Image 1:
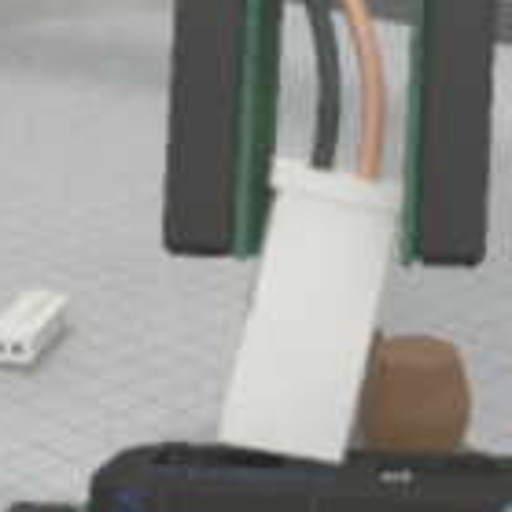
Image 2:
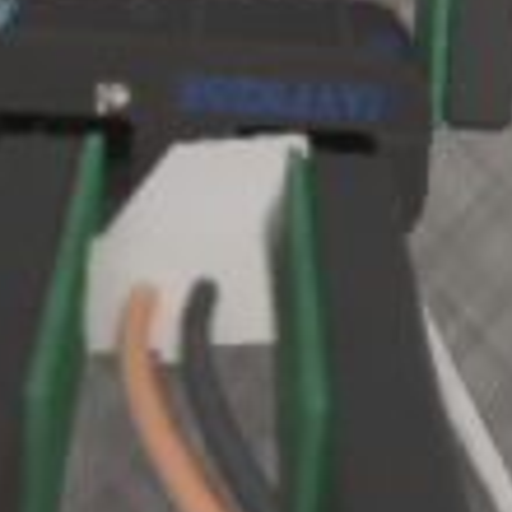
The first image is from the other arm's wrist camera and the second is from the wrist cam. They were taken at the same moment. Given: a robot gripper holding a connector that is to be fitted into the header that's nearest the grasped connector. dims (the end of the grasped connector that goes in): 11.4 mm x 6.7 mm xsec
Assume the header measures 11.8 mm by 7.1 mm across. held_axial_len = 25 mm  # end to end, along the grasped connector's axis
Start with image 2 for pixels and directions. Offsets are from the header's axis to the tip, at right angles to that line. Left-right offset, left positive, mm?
4.9 mm

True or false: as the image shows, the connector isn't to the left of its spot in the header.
False

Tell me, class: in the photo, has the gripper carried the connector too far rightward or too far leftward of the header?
It has carried it too far leftward.

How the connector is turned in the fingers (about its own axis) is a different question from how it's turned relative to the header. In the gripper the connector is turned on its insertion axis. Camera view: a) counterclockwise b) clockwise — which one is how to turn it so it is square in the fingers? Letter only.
b

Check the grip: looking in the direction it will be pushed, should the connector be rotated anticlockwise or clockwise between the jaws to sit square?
It should be rotated clockwise between the jaws.

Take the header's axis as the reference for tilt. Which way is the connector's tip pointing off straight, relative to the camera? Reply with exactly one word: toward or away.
away

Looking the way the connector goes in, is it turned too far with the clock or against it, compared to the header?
Against it

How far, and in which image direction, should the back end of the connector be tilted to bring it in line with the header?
10° to the right

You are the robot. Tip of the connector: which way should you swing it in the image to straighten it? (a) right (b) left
b

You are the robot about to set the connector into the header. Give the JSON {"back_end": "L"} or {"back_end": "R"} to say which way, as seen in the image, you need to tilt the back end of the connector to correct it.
{"back_end": "R"}
